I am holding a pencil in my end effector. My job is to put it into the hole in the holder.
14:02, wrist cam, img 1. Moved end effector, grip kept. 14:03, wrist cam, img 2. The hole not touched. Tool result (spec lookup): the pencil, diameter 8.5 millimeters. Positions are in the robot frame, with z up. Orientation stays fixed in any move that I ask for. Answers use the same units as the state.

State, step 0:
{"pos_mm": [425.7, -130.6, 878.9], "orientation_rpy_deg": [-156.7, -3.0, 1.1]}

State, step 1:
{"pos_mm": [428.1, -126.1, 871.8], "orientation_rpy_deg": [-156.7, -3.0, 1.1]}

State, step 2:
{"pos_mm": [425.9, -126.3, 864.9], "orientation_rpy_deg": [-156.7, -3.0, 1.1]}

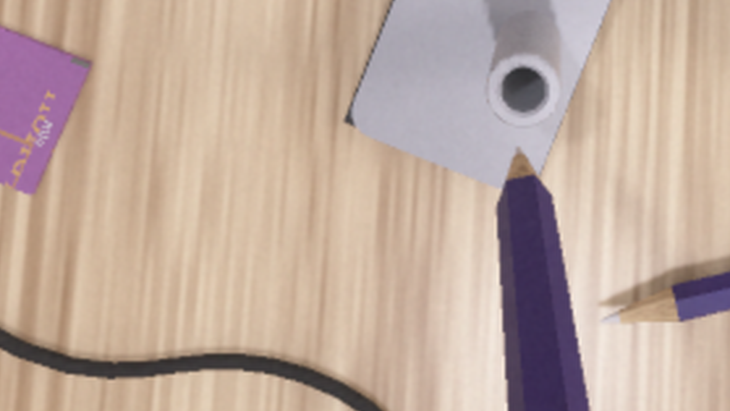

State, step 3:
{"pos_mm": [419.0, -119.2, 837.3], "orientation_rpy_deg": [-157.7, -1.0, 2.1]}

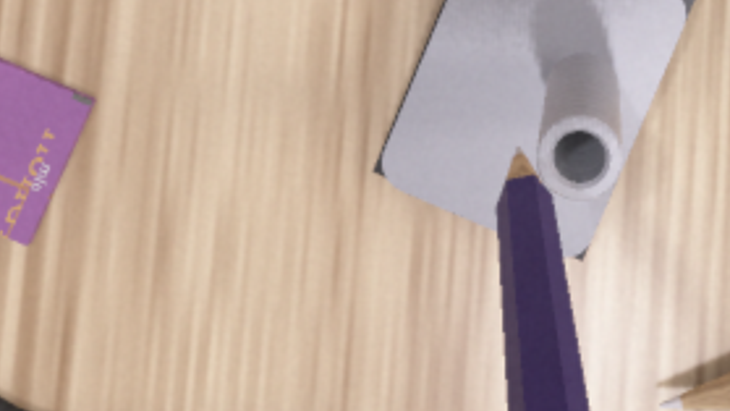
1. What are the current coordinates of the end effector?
[419.0, -119.2, 837.3]

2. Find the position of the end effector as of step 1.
[428.1, -126.1, 871.8]

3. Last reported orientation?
[-157.7, -1.0, 2.1]
